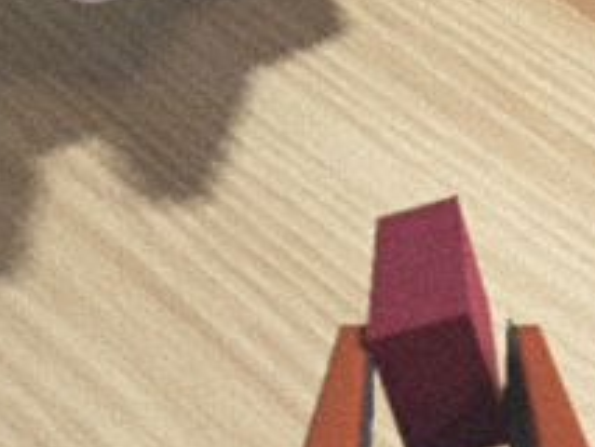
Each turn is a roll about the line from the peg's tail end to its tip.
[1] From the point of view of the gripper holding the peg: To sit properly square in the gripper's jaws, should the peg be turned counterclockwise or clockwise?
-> clockwise

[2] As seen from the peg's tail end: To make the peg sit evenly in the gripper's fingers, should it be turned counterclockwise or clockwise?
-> clockwise

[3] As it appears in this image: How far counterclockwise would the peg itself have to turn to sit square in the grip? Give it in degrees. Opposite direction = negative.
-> -17

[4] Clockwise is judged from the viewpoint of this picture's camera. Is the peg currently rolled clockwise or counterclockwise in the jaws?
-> counterclockwise
